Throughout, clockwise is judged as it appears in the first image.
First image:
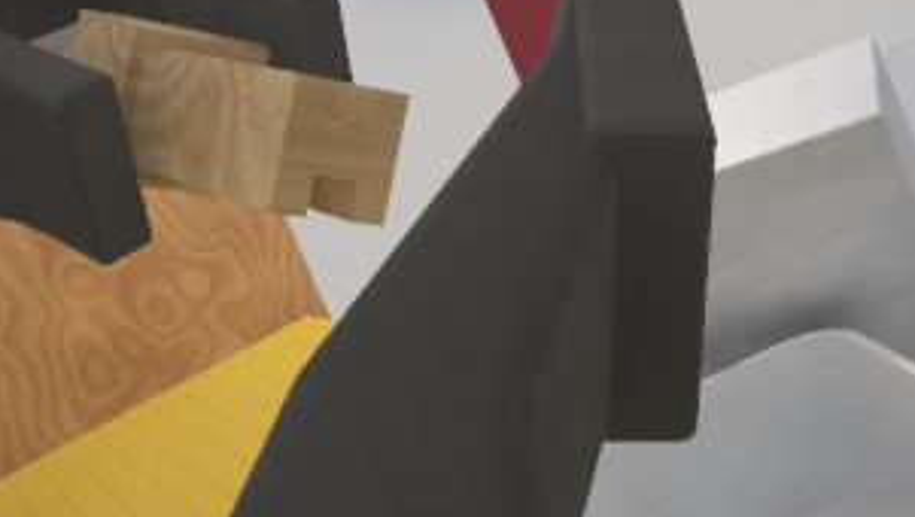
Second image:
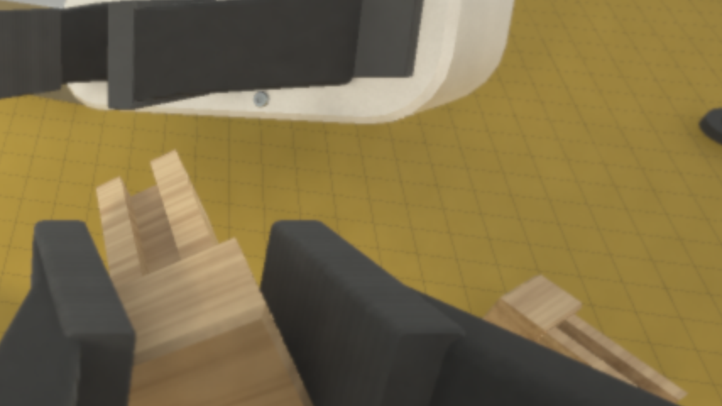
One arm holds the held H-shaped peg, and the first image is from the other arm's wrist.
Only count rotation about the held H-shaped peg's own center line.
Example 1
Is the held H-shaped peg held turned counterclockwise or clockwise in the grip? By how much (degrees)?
clockwise, 31.5°
